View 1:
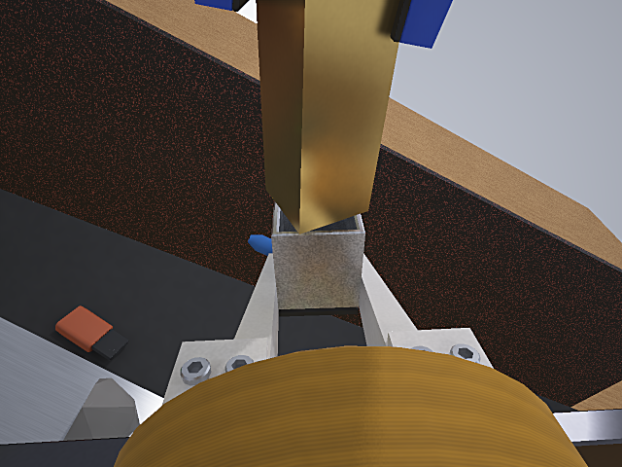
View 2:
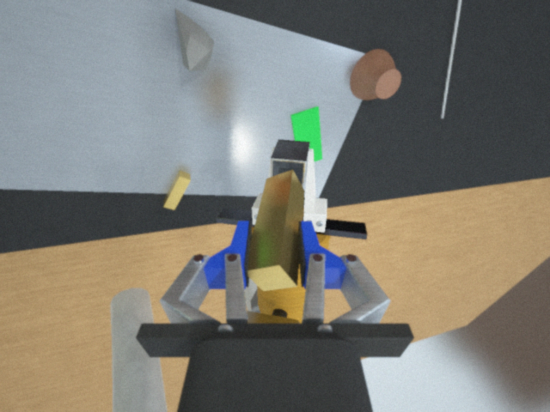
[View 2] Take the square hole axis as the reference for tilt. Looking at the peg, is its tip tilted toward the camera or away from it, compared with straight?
toward

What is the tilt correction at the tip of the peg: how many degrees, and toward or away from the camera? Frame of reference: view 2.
5.5° away from the camera

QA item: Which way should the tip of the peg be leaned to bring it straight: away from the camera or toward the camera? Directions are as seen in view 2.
The tip should be leaned 5.5° away from the camera.

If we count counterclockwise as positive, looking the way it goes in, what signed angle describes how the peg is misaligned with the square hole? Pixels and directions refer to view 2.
26.9°

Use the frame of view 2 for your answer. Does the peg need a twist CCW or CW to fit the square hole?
It needs a 26.9° twist CW.

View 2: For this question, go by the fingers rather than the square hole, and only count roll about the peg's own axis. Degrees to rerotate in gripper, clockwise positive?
+27.8°

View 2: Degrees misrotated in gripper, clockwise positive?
-27.8°

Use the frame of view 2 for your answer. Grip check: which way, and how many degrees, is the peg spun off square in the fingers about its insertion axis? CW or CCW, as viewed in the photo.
CCW 27.8°

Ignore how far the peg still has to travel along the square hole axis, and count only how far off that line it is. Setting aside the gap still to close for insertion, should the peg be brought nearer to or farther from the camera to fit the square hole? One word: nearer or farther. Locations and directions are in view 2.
nearer

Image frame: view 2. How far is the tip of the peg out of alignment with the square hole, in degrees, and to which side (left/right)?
4.0 degrees, left

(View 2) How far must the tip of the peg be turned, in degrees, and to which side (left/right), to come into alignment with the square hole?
4.0 degrees, right

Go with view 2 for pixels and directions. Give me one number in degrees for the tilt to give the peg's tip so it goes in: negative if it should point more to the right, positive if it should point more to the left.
-4.0°
